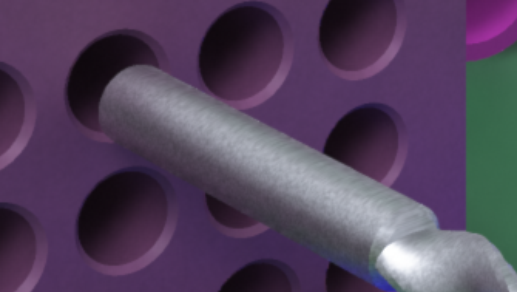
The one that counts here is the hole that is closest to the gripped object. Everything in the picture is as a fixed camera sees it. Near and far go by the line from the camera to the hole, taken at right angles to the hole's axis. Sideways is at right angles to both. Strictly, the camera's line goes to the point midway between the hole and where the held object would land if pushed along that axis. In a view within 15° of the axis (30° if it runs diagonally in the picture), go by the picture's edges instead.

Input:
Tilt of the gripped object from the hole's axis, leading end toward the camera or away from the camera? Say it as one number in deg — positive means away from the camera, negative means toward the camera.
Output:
-6
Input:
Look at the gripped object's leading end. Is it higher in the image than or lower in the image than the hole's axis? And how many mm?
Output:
lower, 0.9 mm
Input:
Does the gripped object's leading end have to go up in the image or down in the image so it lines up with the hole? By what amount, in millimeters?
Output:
up, 0.9 mm
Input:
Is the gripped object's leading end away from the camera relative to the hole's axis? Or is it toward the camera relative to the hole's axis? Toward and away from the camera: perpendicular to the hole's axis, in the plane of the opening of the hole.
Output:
away
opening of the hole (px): (118,86)
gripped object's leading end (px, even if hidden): (129,101)
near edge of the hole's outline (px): (79,64)
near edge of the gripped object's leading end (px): (106,89)
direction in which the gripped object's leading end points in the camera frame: [-0.76, -0.34, 0.55]
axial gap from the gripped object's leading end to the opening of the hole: 2.1 mm
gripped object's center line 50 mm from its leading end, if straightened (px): (426,263)
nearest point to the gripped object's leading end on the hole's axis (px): (129,91)
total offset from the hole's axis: 1.1 mm
